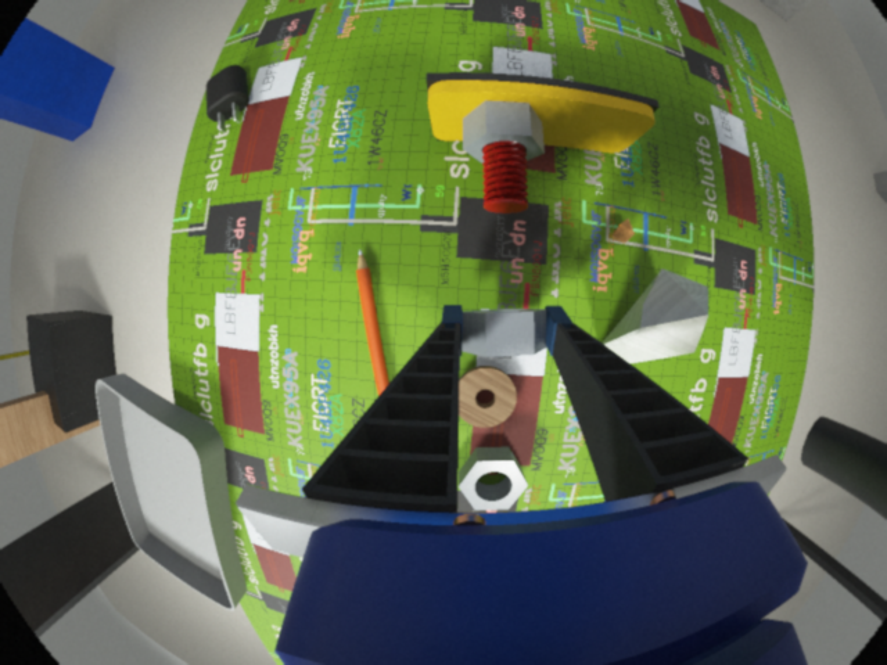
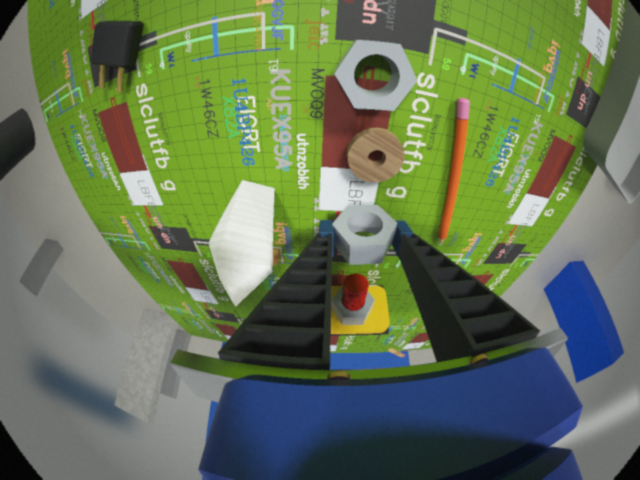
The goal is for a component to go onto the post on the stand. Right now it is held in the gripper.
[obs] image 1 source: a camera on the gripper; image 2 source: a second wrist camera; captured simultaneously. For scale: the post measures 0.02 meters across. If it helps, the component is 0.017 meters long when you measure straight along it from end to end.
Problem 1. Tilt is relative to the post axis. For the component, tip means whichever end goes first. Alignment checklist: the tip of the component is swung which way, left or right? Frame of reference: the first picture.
left
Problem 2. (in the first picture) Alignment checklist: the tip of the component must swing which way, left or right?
right
